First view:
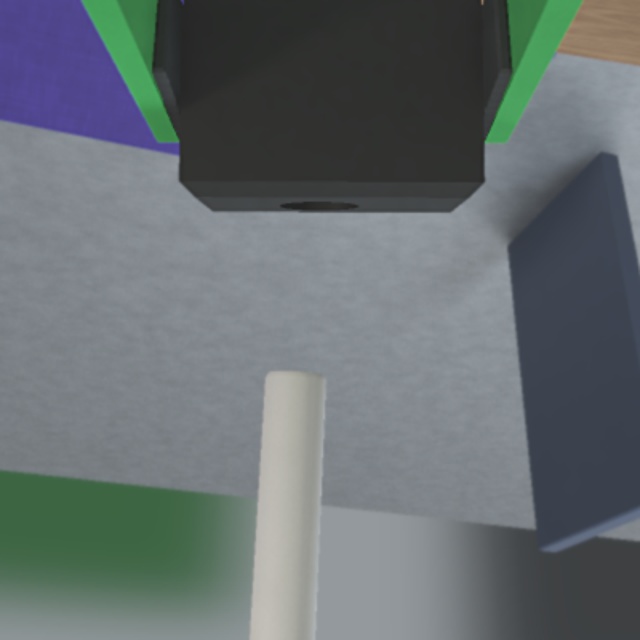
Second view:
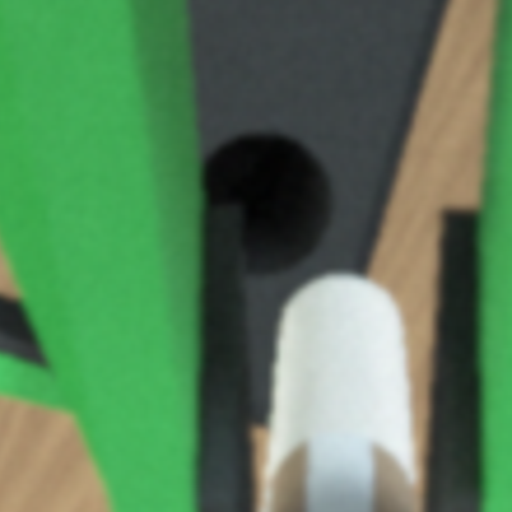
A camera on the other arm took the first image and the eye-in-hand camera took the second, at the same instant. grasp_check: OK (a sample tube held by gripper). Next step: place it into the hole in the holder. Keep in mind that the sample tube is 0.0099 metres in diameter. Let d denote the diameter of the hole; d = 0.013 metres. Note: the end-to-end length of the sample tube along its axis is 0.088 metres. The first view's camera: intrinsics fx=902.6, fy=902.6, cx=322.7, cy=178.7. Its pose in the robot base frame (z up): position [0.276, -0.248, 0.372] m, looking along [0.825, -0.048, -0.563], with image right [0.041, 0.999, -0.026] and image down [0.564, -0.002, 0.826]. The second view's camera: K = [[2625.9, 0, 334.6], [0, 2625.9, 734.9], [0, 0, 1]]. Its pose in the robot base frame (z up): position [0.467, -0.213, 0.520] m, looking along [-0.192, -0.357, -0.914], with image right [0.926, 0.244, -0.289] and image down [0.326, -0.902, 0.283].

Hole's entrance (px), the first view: (319, 206)
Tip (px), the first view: (296, 373)
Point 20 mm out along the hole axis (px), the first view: (318, 330)
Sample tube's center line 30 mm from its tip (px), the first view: (285, 572)
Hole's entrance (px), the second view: (261, 204)
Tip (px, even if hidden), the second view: (341, 333)
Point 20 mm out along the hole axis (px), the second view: (291, 256)
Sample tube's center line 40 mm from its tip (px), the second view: (340, 484)
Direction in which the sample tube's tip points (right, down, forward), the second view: [0.00, -0.40, 0.92]
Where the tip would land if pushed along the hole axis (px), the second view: (296, 255)
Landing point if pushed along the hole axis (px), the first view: (297, 209)
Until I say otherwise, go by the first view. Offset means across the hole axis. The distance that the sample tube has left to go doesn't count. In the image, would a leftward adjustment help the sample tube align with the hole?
No
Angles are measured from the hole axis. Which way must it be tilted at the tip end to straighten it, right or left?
left
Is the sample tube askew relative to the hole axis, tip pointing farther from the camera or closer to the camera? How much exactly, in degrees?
Farther, 9°
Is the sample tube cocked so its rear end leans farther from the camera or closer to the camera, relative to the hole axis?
Closer
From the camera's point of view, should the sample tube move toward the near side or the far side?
Toward the near side.
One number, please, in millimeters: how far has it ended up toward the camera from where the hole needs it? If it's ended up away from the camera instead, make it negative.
-4 mm
